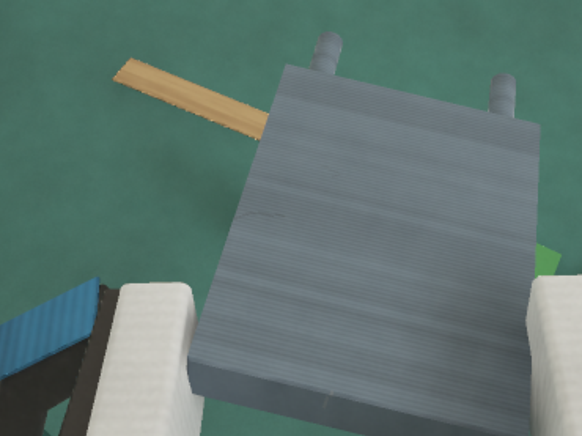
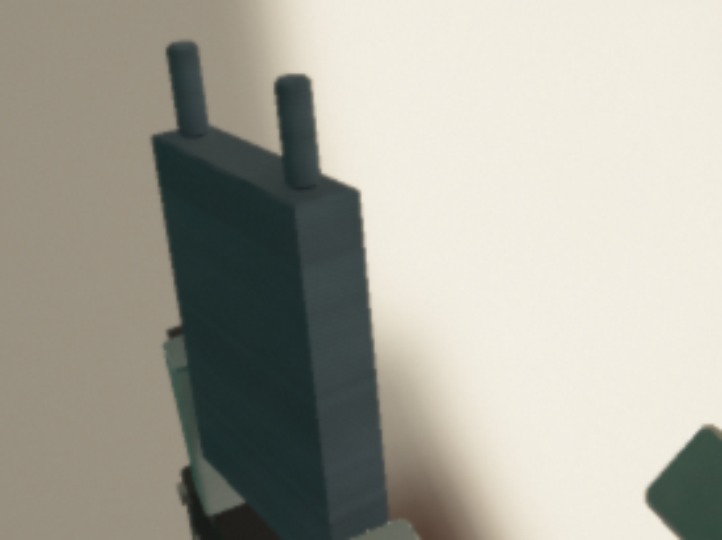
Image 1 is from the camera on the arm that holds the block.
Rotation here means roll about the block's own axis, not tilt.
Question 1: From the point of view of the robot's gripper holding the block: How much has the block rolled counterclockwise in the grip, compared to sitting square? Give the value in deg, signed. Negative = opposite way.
-10.5
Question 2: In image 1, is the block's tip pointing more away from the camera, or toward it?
Away
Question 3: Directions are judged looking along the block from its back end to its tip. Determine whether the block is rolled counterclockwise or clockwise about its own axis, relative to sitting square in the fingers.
Clockwise
